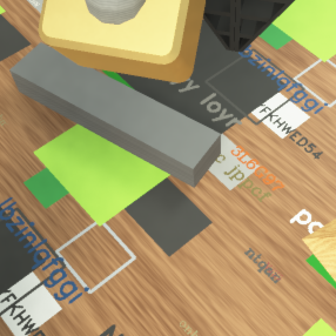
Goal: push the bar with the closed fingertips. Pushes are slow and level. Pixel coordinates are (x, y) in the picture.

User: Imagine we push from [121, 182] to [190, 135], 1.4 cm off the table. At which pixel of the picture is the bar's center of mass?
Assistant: [114, 111]

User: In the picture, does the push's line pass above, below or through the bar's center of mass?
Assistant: Below it

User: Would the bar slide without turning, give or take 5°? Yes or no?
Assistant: No
